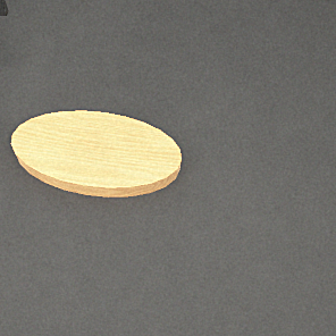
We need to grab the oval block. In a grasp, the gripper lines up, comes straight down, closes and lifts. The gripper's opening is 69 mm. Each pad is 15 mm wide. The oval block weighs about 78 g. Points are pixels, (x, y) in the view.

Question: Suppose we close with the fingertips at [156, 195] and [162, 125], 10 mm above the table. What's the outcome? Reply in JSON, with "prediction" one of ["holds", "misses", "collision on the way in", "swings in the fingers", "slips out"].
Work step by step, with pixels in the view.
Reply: Way in: clear.
The fingers overlap it by 6 mm from their tips.
Width at the pads: 56 mm
Once gripped, the pads press on it about 20° from head-on.
Weight: about 78 g
Center of mass: [95, 151], 54 mm horizontally from the middle of where it's gripped
The pads can hold that.
Answer: {"prediction": "holds"}
